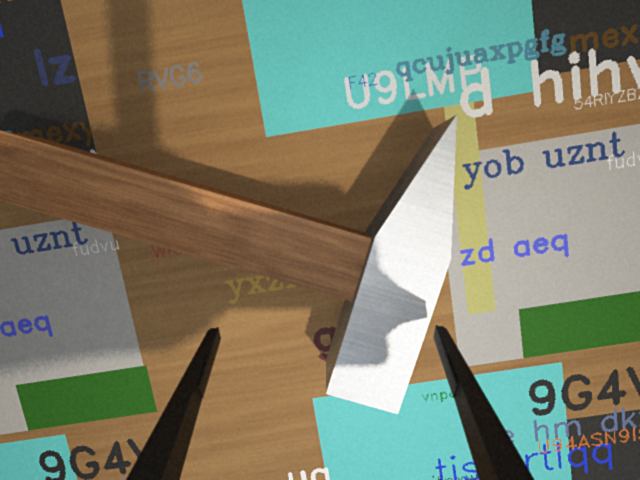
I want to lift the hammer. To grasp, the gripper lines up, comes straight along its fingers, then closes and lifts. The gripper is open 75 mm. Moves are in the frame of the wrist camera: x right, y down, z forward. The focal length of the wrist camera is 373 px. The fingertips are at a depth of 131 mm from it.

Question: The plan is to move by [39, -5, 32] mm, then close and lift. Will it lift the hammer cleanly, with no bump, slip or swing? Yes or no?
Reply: Yes

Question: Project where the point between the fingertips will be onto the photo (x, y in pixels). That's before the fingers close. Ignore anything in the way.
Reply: [415, 302]

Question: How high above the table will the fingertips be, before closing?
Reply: 6 mm
